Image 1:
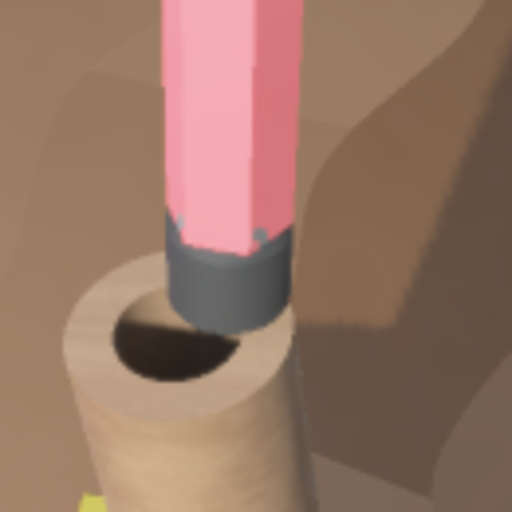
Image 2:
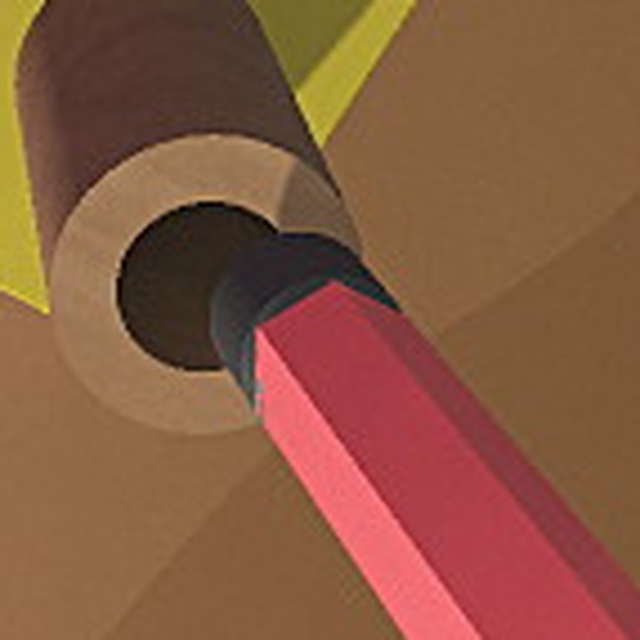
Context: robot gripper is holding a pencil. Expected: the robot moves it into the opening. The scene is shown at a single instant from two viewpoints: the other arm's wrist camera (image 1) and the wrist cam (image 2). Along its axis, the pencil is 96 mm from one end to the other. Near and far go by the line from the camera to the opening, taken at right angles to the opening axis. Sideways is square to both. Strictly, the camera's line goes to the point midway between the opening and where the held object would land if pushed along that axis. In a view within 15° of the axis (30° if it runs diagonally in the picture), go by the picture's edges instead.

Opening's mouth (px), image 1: (178, 332)
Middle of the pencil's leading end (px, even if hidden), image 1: (228, 299)
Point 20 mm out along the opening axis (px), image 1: (140, 151)
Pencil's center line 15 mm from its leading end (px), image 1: (230, 158)
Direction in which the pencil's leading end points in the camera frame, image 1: [-0.05, 0.60, 0.80]
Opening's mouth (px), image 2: (206, 287)
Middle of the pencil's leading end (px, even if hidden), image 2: (287, 306)
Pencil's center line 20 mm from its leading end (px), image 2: (383, 432)
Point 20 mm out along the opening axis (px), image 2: (244, 410)
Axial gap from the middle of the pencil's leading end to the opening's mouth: 2 mm
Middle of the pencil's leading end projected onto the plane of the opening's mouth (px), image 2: (282, 292)
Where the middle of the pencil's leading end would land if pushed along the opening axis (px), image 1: (232, 319)
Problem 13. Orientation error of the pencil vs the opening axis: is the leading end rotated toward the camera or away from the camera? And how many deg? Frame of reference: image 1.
0.8 degrees toward
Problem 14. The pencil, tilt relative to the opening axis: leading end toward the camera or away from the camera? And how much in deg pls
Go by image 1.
0.8 degrees toward
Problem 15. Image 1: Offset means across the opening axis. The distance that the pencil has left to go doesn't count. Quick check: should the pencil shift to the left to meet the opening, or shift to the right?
It should shift to the left.
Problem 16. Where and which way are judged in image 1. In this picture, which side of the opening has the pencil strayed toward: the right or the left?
It has strayed toward the right.
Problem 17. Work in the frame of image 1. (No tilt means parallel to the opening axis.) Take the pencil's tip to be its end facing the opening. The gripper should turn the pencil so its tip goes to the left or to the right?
So the tip goes to the right.
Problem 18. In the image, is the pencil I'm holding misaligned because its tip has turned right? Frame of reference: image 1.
No
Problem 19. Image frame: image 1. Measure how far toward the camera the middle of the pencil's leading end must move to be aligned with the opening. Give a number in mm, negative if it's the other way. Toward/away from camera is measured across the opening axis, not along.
0
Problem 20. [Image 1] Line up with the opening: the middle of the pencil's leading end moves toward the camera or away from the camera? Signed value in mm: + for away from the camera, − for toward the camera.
0
